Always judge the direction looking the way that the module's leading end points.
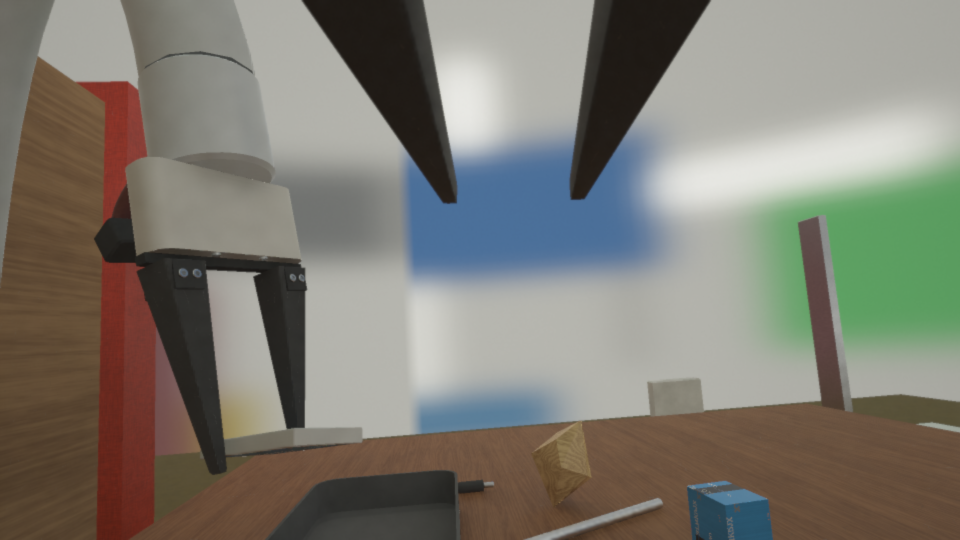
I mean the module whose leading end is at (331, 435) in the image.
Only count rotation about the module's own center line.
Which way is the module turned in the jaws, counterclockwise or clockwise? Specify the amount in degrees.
Counterclockwise, 12 degrees

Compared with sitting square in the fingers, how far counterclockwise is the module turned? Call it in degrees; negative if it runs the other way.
+12
